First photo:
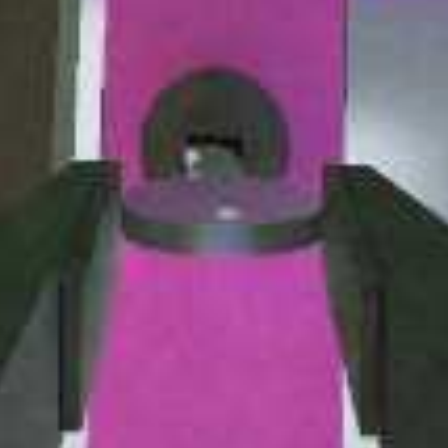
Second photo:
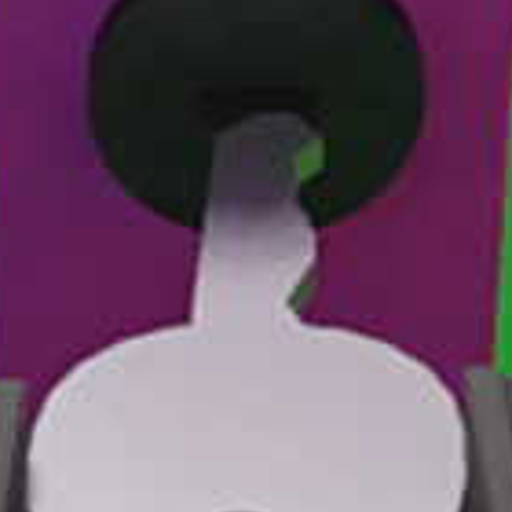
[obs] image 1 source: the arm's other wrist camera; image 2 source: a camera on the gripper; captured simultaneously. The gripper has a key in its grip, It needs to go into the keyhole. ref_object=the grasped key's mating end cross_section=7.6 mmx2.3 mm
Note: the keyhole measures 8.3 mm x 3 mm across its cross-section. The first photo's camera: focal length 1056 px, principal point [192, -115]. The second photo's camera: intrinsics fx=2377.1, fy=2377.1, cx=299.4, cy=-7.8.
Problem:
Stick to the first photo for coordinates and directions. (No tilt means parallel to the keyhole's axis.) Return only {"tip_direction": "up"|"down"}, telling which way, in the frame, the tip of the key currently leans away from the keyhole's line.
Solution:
{"tip_direction": "up"}

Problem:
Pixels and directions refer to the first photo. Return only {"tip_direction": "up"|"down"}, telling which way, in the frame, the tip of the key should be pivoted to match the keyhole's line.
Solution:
{"tip_direction": "down"}

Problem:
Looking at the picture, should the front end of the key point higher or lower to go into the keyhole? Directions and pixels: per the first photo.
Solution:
lower

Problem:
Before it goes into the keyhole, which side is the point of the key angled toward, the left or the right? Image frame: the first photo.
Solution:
It's angled toward the left.

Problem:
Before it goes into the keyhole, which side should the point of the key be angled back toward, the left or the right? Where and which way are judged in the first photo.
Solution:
It should be angled back toward the right.

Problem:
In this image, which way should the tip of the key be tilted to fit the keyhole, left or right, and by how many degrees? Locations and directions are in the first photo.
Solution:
Right, 4 degrees

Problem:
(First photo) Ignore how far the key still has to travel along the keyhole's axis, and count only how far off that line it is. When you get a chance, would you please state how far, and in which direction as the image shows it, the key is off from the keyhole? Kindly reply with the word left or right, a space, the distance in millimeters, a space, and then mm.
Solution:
left 1.3 mm

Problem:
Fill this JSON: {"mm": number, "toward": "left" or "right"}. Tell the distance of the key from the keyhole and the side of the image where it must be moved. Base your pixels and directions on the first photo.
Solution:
{"mm": 1.3, "toward": "right"}

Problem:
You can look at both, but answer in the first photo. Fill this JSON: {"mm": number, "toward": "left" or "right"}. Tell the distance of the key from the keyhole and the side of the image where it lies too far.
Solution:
{"mm": 1.3, "toward": "left"}
